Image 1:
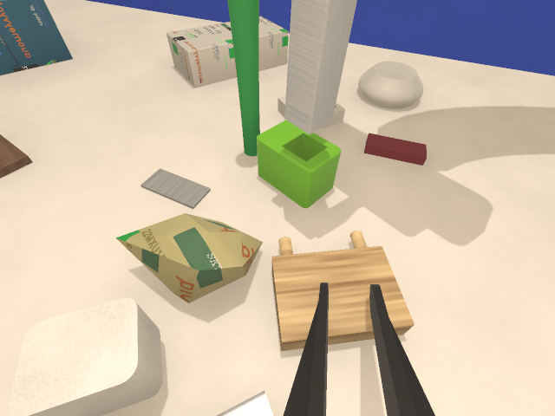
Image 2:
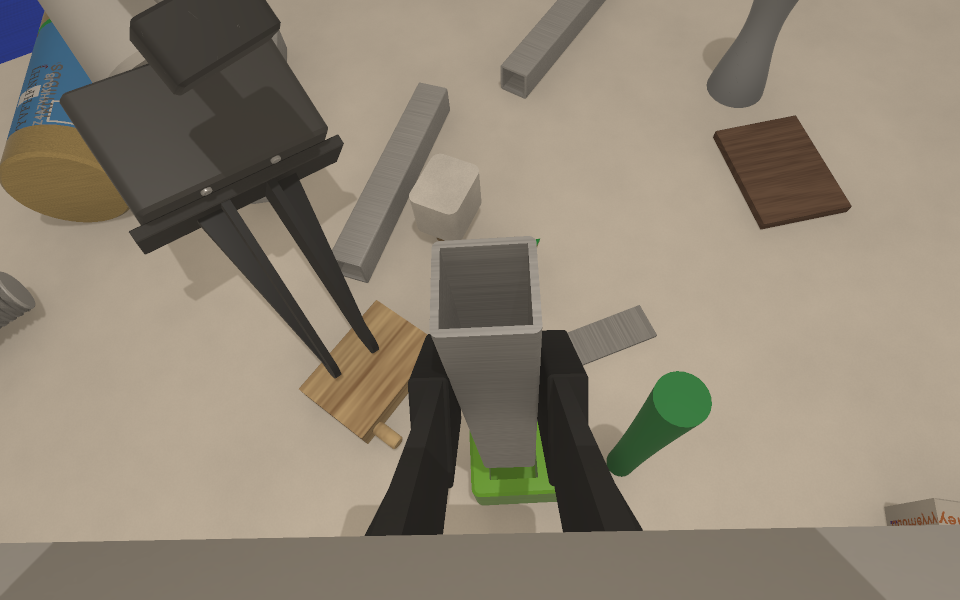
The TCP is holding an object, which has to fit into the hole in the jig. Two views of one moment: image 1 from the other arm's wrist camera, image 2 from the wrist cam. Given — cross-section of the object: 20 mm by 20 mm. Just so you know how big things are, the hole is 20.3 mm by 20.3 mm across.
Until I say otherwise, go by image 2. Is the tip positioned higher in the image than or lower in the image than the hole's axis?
higher
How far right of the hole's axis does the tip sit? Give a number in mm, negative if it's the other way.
-1.5
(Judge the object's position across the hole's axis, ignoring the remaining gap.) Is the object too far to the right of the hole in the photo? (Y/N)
N
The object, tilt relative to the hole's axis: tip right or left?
right
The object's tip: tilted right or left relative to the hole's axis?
right
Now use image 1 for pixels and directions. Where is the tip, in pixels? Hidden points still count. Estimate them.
[308, 119]
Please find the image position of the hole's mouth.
[304, 146]
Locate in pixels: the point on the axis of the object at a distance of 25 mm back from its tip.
[314, 75]
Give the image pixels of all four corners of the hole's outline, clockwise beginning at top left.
[281, 146], [303, 133], [327, 147], [306, 161]
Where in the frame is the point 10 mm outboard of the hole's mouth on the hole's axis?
[306, 133]
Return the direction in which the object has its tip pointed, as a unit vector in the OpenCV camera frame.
[-0.05, 0.64, 0.77]
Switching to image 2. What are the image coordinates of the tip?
[508, 441]
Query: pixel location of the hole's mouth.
[512, 454]
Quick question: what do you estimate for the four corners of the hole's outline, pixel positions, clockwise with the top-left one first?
[487, 431], [533, 429], [538, 477], [489, 480]
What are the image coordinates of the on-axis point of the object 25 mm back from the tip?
[506, 426]
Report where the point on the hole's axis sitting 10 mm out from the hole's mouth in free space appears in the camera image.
[512, 449]
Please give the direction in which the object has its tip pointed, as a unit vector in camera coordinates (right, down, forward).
[0.08, 0.45, 0.89]
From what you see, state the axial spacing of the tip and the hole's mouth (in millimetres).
20.4
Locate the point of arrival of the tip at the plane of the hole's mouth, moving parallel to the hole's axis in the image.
[508, 451]
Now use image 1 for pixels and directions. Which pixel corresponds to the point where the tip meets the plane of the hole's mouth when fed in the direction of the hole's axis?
[305, 148]
